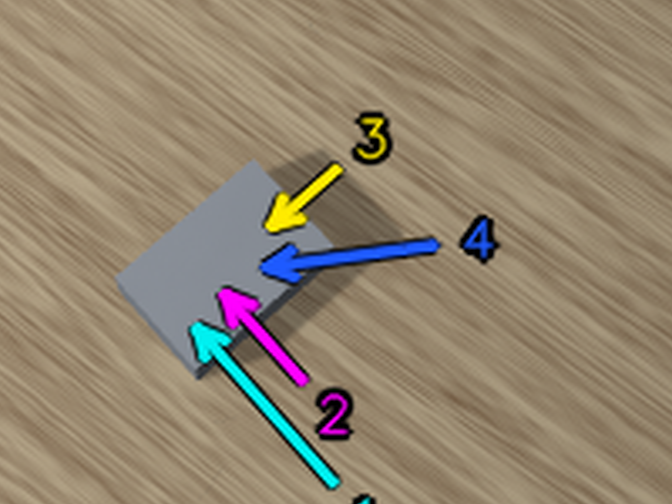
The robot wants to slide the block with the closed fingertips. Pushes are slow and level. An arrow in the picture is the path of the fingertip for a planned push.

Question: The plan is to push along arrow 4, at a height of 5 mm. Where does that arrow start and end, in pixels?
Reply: From [433, 245] to [266, 267]

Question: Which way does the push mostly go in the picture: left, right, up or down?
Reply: left

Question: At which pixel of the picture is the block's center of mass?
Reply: [225, 269]

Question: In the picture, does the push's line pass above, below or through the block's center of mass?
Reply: Through it

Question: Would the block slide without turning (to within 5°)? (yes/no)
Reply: yes
